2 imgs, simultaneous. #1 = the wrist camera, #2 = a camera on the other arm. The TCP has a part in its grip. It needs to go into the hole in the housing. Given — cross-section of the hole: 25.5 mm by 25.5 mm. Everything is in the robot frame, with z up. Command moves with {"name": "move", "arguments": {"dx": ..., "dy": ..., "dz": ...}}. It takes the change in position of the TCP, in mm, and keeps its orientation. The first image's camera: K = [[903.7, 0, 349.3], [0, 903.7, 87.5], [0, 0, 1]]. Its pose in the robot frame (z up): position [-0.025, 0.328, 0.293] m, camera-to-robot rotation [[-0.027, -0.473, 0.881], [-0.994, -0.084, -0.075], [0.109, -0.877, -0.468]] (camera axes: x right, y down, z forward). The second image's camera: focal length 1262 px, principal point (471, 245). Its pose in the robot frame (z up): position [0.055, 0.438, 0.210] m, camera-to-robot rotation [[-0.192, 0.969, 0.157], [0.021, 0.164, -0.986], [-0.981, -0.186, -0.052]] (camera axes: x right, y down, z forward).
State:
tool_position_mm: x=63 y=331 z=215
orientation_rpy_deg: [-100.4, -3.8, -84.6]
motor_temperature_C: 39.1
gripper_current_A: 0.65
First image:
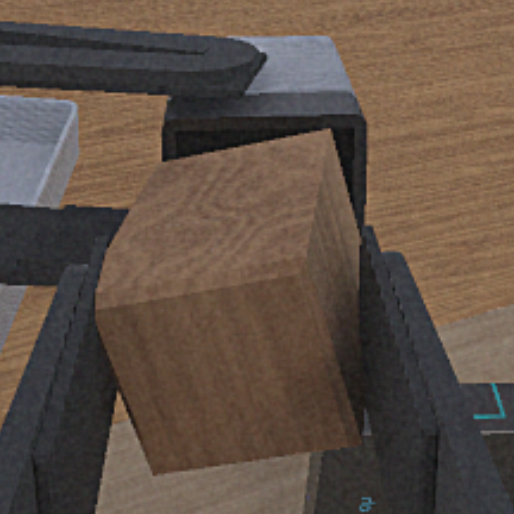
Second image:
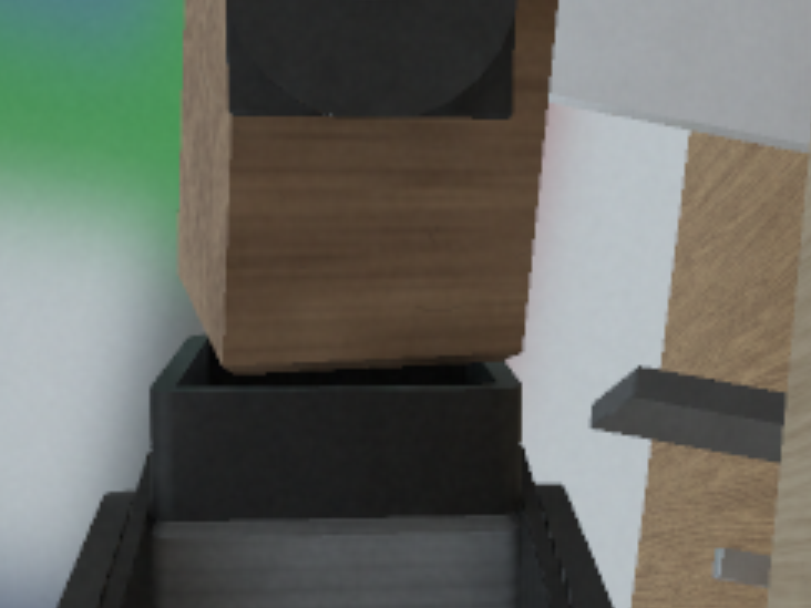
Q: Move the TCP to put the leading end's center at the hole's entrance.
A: {"name": "move", "arguments": {"dx": 3, "dy": 0, "dz": -1}}
